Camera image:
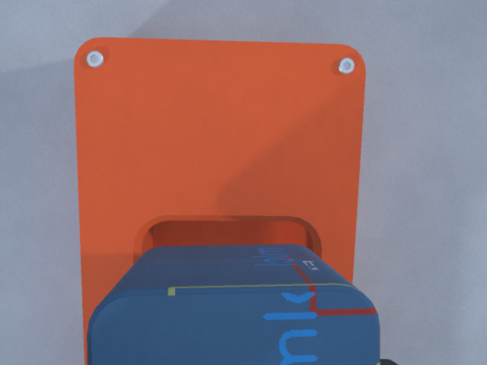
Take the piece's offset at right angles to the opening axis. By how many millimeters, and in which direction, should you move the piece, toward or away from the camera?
1.4 mm toward the camera
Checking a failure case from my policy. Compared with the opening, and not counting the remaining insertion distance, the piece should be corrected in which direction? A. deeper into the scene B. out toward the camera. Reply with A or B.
B
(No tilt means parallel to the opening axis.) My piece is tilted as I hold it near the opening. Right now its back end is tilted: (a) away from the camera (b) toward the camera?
b
